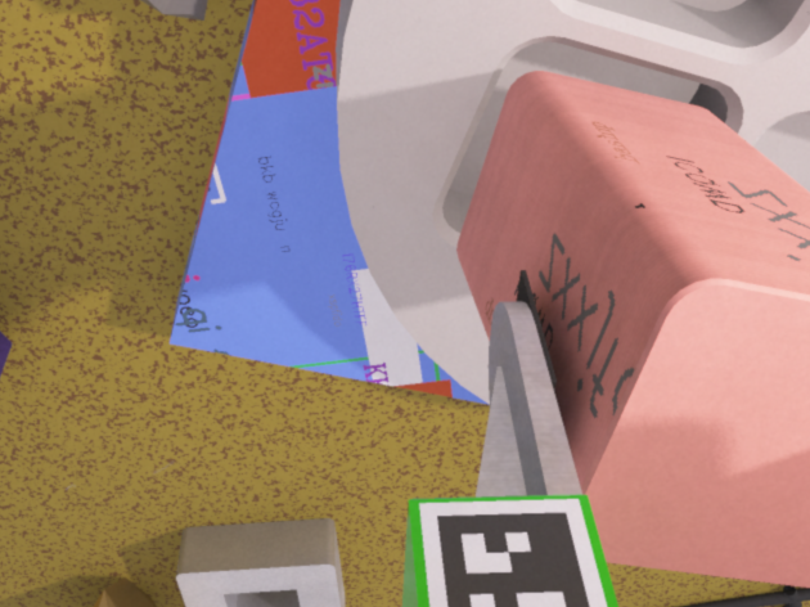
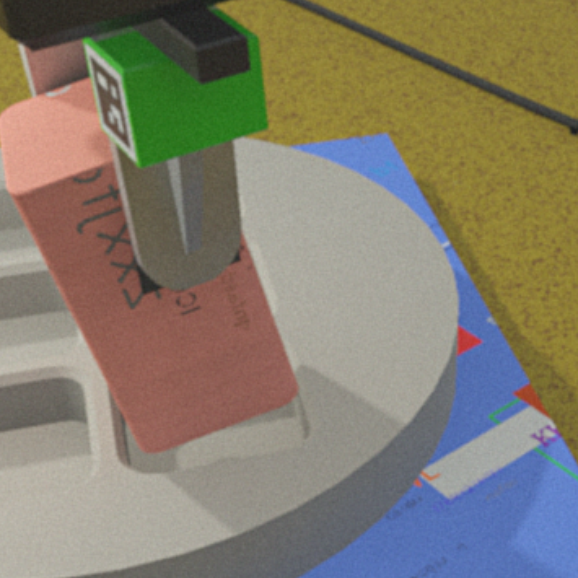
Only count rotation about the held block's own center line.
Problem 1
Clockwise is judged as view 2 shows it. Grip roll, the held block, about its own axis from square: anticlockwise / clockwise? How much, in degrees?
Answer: 14° clockwise
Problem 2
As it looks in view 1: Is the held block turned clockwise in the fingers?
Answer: yes
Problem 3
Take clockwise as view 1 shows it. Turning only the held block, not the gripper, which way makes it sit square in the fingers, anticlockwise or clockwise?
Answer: anticlockwise
